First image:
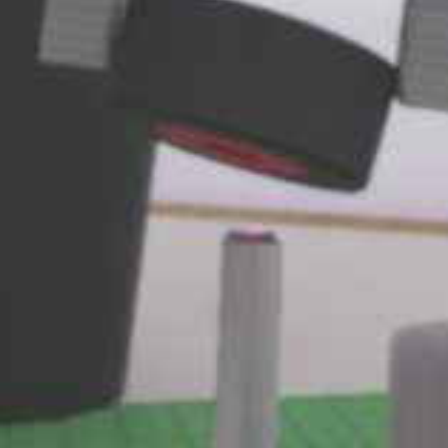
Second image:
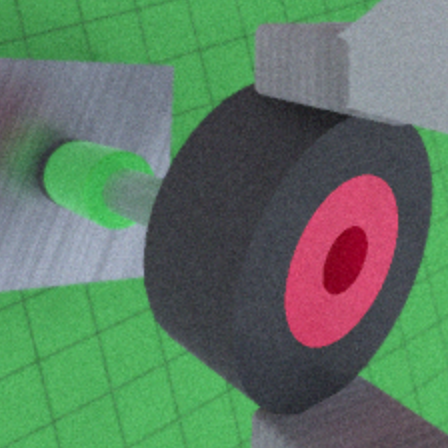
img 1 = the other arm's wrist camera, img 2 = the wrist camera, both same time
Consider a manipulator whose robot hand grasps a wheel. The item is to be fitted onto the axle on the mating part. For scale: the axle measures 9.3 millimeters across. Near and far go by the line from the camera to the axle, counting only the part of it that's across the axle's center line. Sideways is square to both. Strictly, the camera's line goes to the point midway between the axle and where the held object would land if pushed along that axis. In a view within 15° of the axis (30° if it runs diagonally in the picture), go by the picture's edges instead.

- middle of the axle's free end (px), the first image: (253, 228)
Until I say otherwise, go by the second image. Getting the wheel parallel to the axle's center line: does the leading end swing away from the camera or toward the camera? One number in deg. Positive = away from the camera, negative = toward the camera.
+20
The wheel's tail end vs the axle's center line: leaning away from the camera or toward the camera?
away
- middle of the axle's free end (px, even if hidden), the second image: (213, 224)
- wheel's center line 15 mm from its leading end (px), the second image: (328, 251)
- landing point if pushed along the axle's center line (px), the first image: (227, 226)
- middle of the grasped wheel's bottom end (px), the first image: (230, 151)
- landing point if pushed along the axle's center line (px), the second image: (217, 199)
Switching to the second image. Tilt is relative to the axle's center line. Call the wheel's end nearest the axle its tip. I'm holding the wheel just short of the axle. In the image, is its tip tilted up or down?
Up
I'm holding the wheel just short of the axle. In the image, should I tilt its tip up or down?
Down
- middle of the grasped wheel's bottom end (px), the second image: (252, 210)
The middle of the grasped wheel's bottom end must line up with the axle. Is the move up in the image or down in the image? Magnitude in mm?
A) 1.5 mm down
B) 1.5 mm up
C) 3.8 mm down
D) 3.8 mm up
C
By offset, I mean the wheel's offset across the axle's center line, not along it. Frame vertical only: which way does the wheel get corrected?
Toward the bottom
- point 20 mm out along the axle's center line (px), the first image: (258, 93)
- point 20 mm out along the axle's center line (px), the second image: (279, 248)
